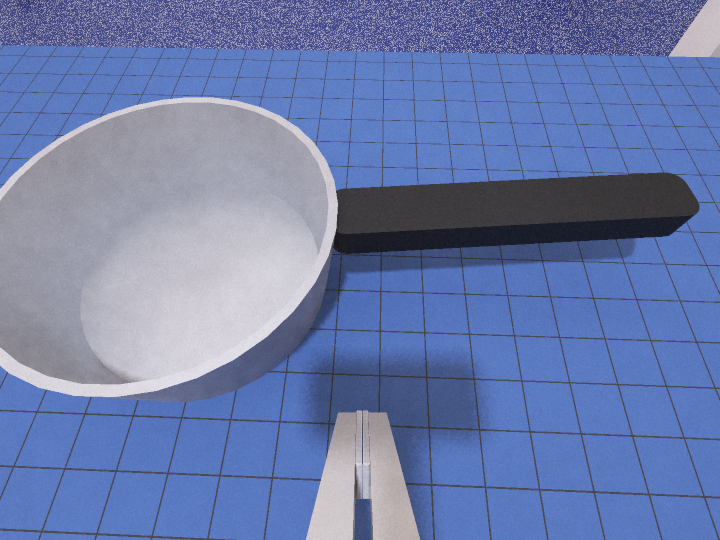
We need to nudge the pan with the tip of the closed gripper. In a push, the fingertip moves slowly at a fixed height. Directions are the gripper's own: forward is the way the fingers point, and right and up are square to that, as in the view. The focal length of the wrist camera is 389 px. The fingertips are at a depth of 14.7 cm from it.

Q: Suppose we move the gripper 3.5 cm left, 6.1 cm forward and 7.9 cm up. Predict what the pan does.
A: It slides, and turns counterclockwise by about 35° (seen from above).

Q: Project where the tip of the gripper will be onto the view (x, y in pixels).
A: (292, 214)

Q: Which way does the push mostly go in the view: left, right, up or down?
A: up
